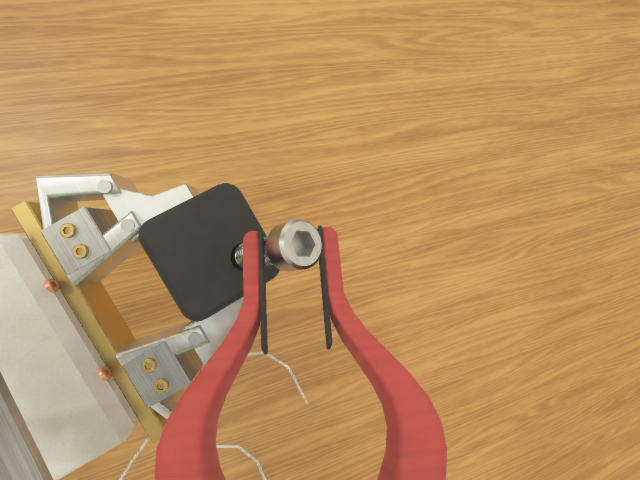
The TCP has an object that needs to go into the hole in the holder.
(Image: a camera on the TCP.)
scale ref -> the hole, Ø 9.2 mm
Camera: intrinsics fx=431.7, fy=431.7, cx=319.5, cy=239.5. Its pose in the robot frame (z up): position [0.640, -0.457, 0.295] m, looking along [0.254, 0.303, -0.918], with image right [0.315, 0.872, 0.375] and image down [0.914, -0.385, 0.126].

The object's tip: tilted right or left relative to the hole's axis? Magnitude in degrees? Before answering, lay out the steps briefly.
Tip at (246, 255)
30 mm back along its center line: (299, 244)
If it were straight, that would be at (261, 245)
The difference has a component of 39.6 px right
At about 4.12 px/mm, that's 39.6 / 4.12 = 9.6 mm
Its back end leans asin(9.6 / 30) = 19° that way, so its tip points left
=> left, 19°
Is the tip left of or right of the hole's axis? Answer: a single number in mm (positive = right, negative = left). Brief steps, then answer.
Tip at (246, 255), hole at (245, 256)
Gap along the axis ≈ 3.9 mm
Pushed straight in, it lands at (244, 257)
Its miss has a component of 0.6 px left
Scale that way ≈ 3.26 px/mm
Offset = 0.6 / 3.26 = 0.2 mm
=> -0.2
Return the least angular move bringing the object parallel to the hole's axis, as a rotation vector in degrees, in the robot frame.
[17, -7, 5]
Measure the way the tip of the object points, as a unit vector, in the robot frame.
[0.14, -0.30, -0.94]
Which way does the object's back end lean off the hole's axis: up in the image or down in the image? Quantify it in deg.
up, 1°
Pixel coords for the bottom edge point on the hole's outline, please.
(245, 271)
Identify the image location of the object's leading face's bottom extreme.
(246, 268)
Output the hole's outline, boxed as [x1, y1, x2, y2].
[230, 242, 260, 271]
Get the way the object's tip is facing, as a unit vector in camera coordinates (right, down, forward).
[-0.57, 0.12, 0.81]
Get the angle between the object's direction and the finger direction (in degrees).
75°
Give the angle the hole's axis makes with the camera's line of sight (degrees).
8°
